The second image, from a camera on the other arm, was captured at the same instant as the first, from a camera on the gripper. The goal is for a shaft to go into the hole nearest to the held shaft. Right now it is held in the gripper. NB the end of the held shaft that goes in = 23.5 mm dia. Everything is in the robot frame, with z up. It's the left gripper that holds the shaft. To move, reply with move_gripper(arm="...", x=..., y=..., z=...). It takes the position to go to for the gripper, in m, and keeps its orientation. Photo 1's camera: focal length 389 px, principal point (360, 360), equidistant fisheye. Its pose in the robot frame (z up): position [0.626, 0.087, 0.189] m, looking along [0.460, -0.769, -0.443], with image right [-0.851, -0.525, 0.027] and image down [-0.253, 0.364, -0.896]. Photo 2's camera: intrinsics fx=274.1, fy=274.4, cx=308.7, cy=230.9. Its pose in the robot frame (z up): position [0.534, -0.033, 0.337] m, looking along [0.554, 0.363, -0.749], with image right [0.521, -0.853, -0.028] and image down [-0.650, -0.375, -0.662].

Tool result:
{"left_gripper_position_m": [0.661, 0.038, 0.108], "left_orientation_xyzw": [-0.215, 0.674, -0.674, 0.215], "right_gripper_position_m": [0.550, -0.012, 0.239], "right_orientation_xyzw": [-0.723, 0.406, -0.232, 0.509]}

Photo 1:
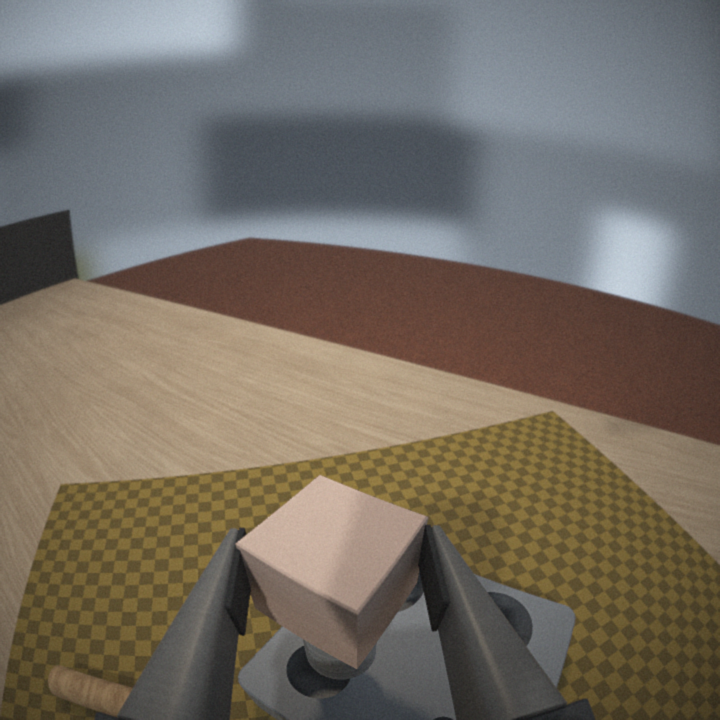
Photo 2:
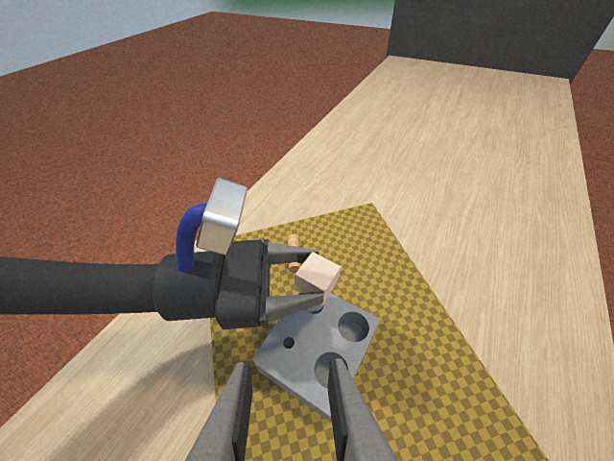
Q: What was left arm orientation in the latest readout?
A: [-0.215, 0.674, -0.674, 0.215]
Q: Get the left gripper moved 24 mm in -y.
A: move_gripper(arm="left", x=0.661, y=0.014, z=0.108)
